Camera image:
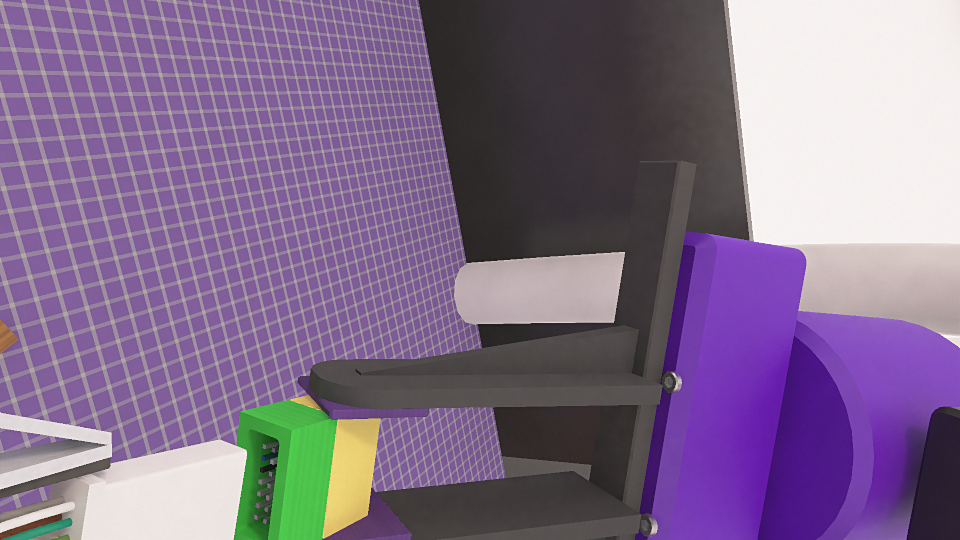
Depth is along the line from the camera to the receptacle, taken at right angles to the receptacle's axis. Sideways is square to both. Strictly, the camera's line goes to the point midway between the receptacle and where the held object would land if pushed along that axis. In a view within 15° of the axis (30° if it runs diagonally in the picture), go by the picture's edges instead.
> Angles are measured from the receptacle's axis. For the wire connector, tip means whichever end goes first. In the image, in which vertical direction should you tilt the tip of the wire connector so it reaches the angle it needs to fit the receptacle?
Up
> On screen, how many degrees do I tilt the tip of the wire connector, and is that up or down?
2°, up
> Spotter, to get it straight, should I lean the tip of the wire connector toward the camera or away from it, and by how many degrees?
Toward the camera, 2°
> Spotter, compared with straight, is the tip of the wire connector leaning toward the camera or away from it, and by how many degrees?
Away from the camera, 2°
